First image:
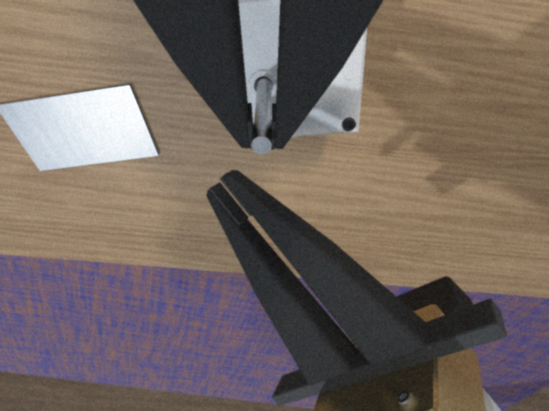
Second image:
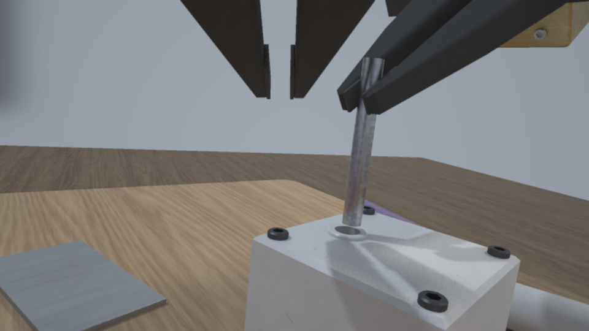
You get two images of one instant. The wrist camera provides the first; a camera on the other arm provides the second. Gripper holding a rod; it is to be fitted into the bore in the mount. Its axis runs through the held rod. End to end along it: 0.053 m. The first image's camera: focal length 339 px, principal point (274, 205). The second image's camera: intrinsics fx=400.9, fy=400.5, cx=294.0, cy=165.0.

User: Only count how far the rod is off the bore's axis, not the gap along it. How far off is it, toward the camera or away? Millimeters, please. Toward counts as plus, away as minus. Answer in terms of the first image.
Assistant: +1.0 mm

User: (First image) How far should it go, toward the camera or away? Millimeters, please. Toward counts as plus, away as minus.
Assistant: -1.0 mm

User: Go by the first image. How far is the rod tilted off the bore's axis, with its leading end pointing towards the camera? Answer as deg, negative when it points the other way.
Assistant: 0

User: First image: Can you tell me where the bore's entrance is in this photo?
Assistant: (263, 86)

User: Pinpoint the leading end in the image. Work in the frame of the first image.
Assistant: (264, 85)

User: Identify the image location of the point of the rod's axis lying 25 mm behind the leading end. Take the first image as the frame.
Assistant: (263, 109)

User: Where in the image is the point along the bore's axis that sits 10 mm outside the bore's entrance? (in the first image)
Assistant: (262, 94)

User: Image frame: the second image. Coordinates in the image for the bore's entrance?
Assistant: (347, 230)

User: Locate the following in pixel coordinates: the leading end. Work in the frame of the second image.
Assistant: (351, 223)

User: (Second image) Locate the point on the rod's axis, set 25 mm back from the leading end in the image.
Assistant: (361, 149)

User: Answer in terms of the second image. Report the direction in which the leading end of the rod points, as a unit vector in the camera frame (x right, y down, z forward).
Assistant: [-0.10, 0.98, 0.18]

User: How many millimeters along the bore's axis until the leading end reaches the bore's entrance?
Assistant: 2.4 mm

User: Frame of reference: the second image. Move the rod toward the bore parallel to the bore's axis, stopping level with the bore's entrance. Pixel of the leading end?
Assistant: (350, 230)

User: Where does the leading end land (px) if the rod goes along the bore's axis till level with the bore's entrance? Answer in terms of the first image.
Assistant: (264, 83)
